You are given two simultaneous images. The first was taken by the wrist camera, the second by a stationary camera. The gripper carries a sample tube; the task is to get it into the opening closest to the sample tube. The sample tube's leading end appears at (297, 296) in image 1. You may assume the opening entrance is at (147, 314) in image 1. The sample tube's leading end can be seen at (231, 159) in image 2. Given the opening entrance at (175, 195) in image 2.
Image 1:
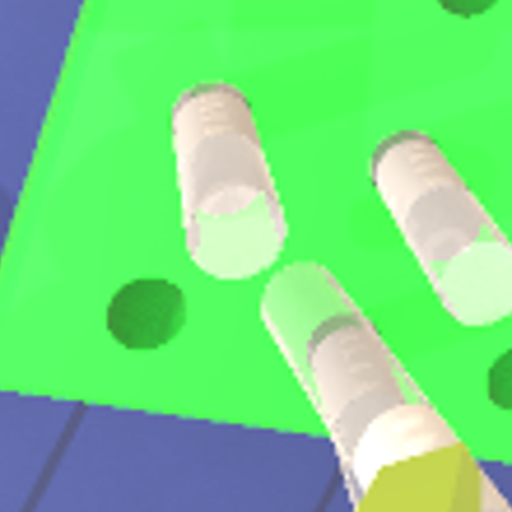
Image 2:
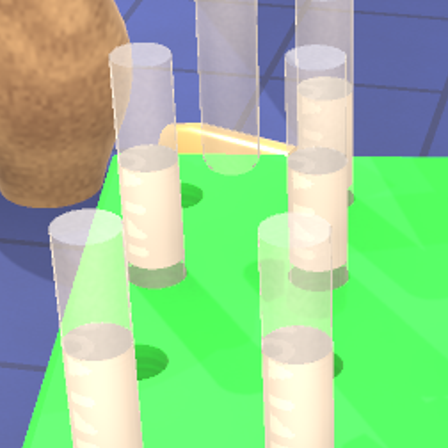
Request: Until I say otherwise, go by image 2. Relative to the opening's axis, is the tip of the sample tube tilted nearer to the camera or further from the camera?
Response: further
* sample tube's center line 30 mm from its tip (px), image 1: (392, 436)
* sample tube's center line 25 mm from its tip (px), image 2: (226, 17)
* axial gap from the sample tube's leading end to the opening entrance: 13.5 mm
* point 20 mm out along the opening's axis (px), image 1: (150, 398)
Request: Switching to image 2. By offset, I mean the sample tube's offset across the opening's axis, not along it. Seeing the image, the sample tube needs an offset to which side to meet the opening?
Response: The left
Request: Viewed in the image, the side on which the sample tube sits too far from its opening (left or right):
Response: Right
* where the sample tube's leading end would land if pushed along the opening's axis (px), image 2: (235, 236)
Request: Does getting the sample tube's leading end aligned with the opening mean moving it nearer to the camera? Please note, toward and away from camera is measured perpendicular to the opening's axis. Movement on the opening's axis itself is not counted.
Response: no
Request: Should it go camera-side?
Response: No.
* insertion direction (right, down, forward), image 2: [0.00, 0.81, 0.58]
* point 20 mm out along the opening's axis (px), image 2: (167, 82)
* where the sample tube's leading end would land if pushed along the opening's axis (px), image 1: (283, 249)
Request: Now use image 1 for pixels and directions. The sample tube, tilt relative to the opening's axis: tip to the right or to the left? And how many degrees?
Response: left, 9 degrees
